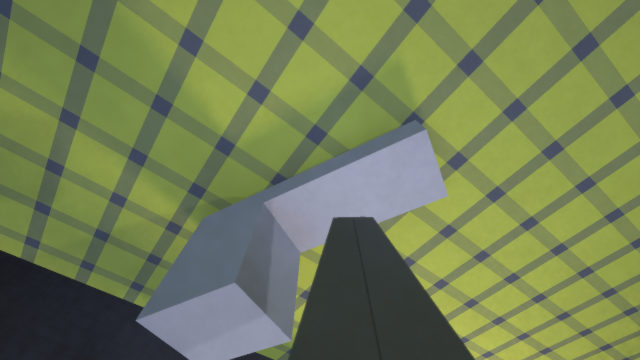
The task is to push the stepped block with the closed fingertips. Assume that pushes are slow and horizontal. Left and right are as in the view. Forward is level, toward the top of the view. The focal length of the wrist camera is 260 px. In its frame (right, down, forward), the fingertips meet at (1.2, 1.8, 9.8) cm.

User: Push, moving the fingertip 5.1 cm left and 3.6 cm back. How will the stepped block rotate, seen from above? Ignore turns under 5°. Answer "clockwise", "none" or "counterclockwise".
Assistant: counterclockwise

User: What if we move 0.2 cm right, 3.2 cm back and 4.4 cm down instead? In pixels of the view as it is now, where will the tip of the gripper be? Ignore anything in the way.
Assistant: (343, 221)

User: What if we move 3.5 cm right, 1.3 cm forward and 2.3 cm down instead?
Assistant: (430, 168)

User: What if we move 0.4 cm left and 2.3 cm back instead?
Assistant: (338, 269)
